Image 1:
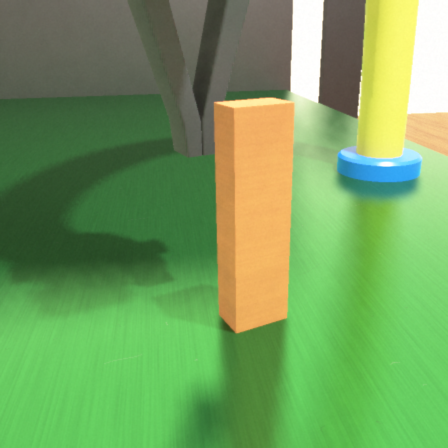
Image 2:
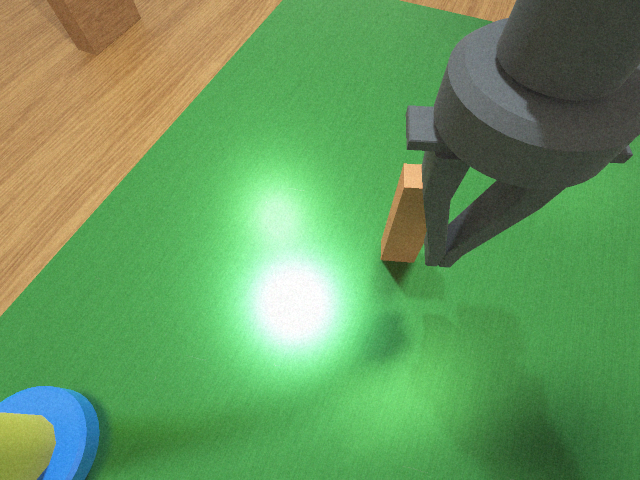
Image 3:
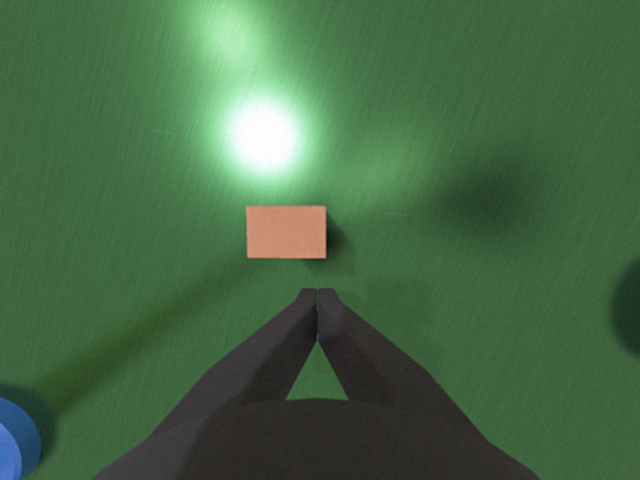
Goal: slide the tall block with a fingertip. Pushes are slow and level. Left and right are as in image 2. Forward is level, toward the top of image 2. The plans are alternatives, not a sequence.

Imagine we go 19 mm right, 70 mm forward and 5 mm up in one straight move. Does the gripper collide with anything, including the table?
Yes.

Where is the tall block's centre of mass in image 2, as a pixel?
(409, 220)

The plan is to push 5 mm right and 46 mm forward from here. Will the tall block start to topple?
Yes.
